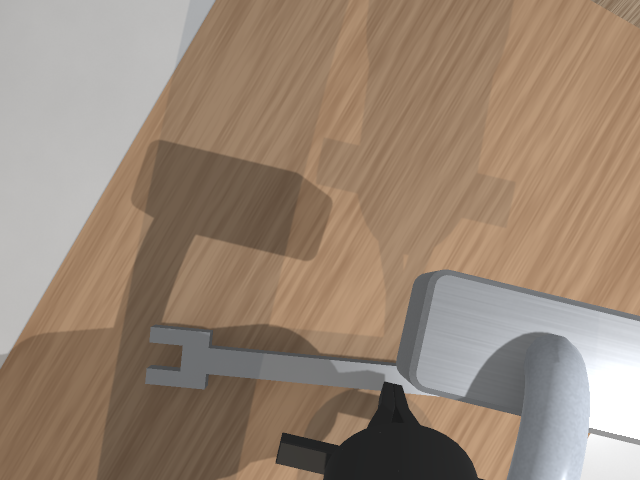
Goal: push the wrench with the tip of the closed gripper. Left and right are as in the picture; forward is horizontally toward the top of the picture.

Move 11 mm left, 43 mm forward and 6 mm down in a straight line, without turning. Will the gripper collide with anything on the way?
No.
